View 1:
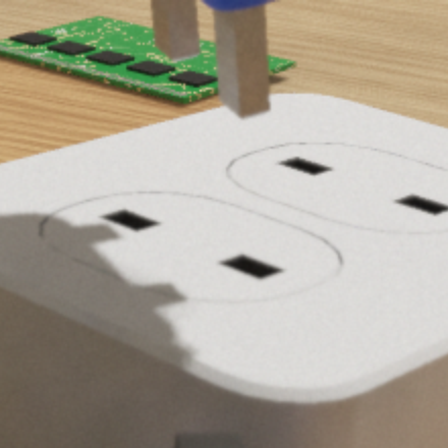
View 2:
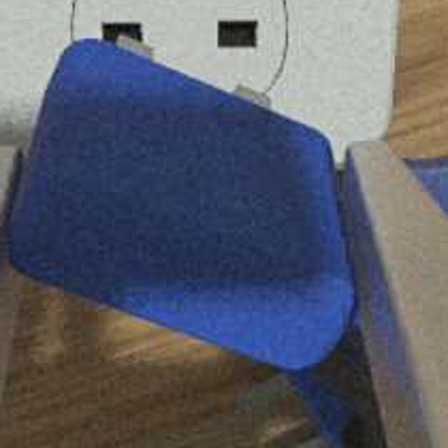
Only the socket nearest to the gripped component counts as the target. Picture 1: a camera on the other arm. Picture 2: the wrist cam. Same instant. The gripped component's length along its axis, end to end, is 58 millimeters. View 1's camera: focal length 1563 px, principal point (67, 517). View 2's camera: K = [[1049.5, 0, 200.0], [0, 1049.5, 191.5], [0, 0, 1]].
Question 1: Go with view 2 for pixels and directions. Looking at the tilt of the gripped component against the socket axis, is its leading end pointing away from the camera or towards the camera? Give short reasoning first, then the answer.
Leading end at (191, 73)
50 mm back along its center line: (185, 254)
If it were straight, that would be at (196, 190)
The difference has a component of 66.4 px away from the camera
At about 6.91 px/mm, that's 66.4 / 6.91 = 9.6 mm
Its tail end leans asin(9.6 / 50) = 11° that way, so its leading end points towards the camera
So: Towards

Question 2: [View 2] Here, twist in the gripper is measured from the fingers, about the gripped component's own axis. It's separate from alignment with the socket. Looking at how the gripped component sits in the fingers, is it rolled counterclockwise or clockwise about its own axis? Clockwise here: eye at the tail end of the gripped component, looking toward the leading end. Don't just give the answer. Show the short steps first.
Across its leading end, its midline runs from (115, 42) to (264, 104)
Square in the fingers, that would run from (109, 73) to (273, 73)
So it's rolled about 25° clockwise
So: Clockwise

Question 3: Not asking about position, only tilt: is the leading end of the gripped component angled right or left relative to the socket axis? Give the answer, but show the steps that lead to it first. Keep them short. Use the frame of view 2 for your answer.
Leading end at (191, 73)
50 mm back along its center line: (185, 254)
If it were straight, that would be at (196, 190)
The difference has a component of 13.2 px left
At about 7.65 px/mm, that's 13.2 / 7.65 = 1.7 mm
Its tail end leans asin(1.7 / 50) = 2° that way, so its leading end points right
So: Right

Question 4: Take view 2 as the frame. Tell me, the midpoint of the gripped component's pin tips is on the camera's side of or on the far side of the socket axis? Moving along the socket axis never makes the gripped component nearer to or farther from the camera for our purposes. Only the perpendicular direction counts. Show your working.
View 2: leading end at (191, 73), socket at (179, 35)
View 1: leading end at (209, 80), socket at (188, 242)
Let g be the gap along the axis, d the offset away from view 2's camera, and s the offset to the right in view 2
s ≈ 1.9 mm
In view 2 it looks 6.6 mm out along the axis: 0.26 g + 0.96 d - 0.02 s = 6.6
In view 1 it looks 20.3 mm out along the axis: 0.94 g - 0.27 d - 0.23 s = 20.3
Solving: g = 22.3 mm, d = 0.9 mm
So: Far side

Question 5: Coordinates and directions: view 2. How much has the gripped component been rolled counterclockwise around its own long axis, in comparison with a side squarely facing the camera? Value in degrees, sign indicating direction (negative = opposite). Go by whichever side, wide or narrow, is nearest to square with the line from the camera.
-23

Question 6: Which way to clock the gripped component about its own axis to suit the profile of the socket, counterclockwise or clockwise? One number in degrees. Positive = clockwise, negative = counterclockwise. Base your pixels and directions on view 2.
-26

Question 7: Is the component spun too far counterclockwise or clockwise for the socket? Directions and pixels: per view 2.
Clockwise

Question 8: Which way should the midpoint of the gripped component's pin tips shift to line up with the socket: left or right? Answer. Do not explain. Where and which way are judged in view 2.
Left

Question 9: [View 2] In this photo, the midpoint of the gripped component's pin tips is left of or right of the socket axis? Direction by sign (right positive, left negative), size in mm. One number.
+1.9
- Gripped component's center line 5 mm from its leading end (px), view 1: (207, 41)
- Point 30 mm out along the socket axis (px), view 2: (180, 83)
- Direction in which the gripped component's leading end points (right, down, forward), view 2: [0.01, -0.57, 0.82]
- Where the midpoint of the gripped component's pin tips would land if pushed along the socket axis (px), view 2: (190, 39)
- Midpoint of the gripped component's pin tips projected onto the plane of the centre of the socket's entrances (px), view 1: (195, 248)

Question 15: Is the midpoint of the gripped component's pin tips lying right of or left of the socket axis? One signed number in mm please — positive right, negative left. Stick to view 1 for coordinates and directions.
+1.0

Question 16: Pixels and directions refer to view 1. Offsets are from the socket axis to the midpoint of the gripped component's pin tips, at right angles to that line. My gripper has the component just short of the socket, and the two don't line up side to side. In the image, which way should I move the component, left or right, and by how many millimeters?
Left, 1.0 mm

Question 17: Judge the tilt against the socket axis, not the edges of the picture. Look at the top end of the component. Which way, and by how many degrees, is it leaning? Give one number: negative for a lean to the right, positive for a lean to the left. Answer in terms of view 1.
+9°

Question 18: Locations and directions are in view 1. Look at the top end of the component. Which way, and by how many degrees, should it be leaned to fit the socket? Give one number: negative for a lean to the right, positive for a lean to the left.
-9°
